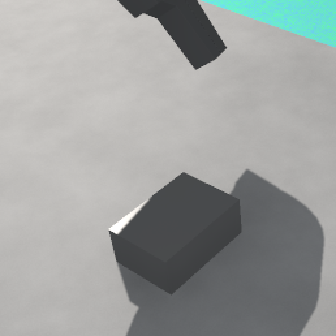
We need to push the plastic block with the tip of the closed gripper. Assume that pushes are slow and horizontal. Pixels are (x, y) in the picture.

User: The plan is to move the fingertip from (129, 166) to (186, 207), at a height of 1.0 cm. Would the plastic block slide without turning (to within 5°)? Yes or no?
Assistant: No
